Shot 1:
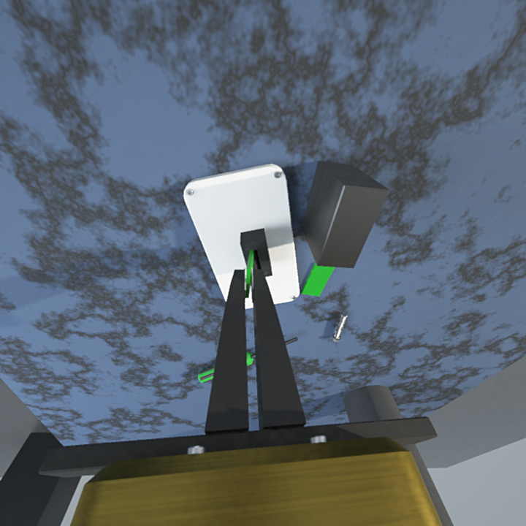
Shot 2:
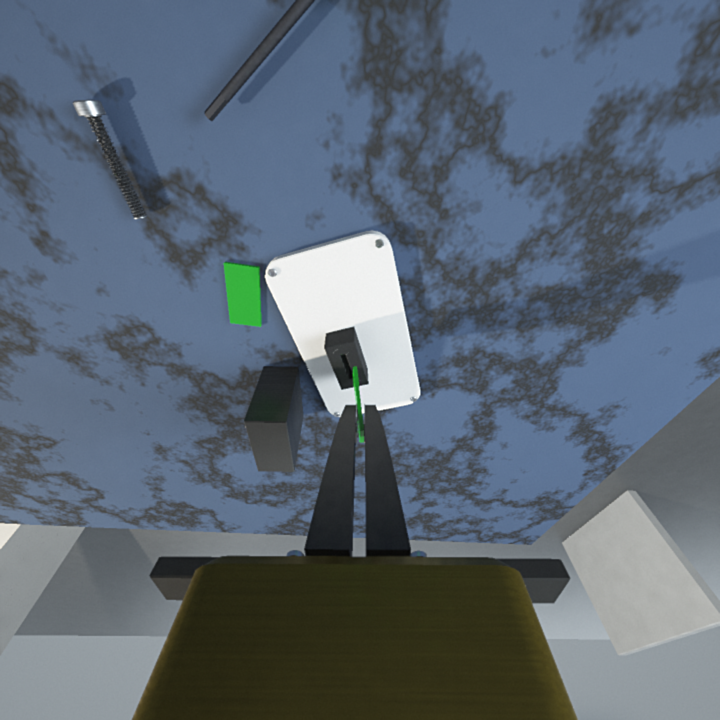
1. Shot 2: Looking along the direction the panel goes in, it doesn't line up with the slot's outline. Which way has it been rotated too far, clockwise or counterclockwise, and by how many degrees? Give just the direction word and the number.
clockwise 14
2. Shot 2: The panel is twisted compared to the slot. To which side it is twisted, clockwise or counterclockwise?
Clockwise
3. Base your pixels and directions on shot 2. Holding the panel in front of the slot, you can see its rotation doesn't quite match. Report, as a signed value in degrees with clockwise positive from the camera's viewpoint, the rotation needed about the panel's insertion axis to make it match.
-14 degrees
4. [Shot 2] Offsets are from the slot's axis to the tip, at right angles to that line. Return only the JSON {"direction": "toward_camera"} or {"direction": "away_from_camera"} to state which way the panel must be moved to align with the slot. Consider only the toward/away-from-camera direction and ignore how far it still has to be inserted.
{"direction": "toward_camera"}
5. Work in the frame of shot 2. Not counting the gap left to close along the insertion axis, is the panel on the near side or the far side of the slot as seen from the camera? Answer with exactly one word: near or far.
far
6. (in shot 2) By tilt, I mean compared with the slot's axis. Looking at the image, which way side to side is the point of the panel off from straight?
Left
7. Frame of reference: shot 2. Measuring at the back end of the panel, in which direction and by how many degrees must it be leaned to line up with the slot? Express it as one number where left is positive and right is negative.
+5°
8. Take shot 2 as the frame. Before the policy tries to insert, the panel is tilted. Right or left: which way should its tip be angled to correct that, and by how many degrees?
Right, 5 degrees
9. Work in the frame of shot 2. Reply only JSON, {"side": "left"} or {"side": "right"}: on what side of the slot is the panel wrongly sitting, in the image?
{"side": "right"}
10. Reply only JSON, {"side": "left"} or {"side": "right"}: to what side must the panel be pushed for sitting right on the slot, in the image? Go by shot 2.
{"side": "left"}
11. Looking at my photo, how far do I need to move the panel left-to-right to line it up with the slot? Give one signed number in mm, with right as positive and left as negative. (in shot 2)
-4.4 mm
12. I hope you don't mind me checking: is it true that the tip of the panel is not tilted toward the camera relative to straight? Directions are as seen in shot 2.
No
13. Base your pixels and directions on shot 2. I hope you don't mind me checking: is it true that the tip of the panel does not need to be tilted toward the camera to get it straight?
Yes
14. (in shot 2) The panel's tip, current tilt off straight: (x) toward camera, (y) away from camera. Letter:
x
